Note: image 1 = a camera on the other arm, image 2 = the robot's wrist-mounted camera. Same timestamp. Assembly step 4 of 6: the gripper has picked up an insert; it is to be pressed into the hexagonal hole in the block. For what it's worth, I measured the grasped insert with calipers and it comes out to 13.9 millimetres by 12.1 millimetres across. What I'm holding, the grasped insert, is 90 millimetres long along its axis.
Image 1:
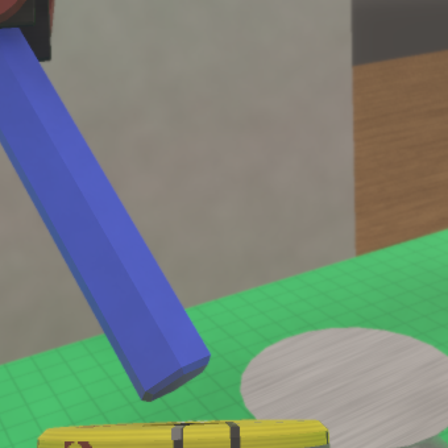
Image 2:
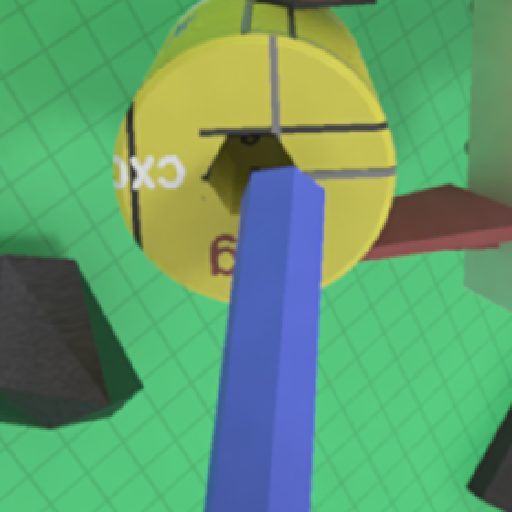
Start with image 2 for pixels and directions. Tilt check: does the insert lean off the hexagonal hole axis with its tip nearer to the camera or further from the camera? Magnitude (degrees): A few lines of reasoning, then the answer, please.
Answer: If it were straight, the insert would be seen about 18° from end-on
It's seen about 48° from end-on
Its tail end leans 48 - 18 = 30° further from the camera, so its tip points nearer to the camera
=> nearer, 30°
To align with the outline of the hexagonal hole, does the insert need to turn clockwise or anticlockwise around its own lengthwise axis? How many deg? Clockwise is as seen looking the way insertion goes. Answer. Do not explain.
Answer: clockwise, 13°
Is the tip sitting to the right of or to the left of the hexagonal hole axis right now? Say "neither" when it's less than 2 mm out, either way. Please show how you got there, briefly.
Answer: Tip at (283, 190), hexagonal hole at (252, 174)
Gap along the axis ≈ 6.5 mm
Pushed straight in, it lands at (283, 178)
Its miss has a component of 30.8 px to the right
Scale that way ≈ 6.01 px/mm
Offset = 30.8 / 6.01 = 5.1 mm
=> right
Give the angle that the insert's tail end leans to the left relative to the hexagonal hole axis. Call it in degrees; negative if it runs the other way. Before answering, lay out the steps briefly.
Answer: Tip at (283, 190)
50 mm back along its center line: (258, 487)
If it were straight, that would be at (286, 328)
The difference has a component of 23.4 px to the left
At about 8.29 px/mm, that's 23.4 / 8.29 = 2.8 mm
Its tail end leans asin(2.8 / 50) = 3° that way, so its tip points to the right
=> 3
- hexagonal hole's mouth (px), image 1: (185, 424)
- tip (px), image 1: (178, 383)
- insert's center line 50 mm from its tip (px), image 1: (40, 139)
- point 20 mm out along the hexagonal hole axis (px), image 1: (183, 303)
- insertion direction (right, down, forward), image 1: [0.03, 0.97, -0.25]
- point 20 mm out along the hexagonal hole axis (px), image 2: (249, 215)
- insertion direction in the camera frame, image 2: [-0.01, -0.20, 0.98]
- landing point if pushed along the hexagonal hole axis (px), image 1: (179, 425)
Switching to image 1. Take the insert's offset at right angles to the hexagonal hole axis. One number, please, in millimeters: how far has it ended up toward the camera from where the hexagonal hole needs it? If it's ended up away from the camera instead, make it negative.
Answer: +5.1 mm
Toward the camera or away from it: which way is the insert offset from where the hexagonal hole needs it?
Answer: Toward
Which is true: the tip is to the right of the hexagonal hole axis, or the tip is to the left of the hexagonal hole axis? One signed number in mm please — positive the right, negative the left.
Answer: -1.0
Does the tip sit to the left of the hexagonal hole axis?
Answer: yes
